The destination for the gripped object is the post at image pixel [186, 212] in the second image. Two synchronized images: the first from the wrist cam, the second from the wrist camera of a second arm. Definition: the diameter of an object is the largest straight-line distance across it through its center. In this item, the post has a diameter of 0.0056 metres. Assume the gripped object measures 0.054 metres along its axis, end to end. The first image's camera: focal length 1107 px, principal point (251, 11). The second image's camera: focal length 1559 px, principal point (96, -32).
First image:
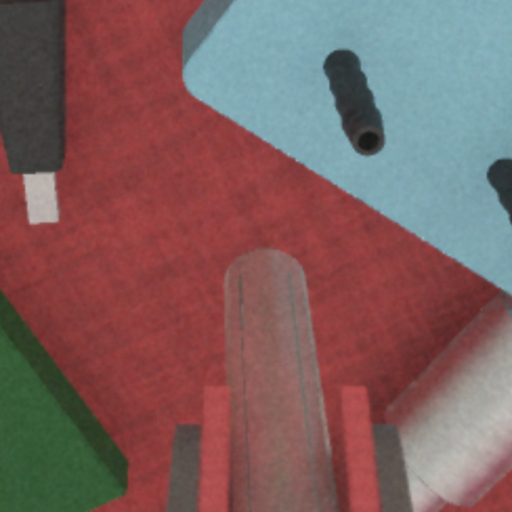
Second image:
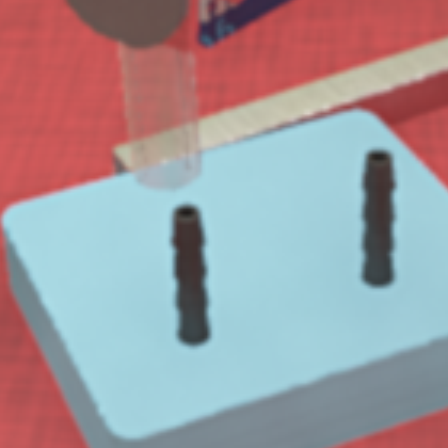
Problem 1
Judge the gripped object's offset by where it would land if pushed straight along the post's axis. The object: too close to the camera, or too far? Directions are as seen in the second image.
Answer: Too close

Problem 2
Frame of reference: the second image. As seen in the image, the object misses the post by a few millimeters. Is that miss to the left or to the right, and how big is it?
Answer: To the left, 2 mm
